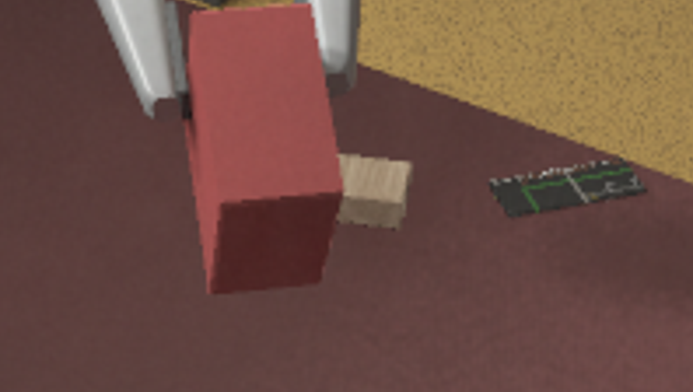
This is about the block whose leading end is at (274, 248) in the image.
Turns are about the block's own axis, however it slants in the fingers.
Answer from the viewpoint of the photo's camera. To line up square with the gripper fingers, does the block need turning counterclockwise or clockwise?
Counterclockwise
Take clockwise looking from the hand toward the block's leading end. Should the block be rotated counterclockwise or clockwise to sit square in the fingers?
Clockwise
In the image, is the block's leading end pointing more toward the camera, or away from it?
Toward
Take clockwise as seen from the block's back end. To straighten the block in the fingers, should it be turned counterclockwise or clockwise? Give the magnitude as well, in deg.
Clockwise, 7 deg
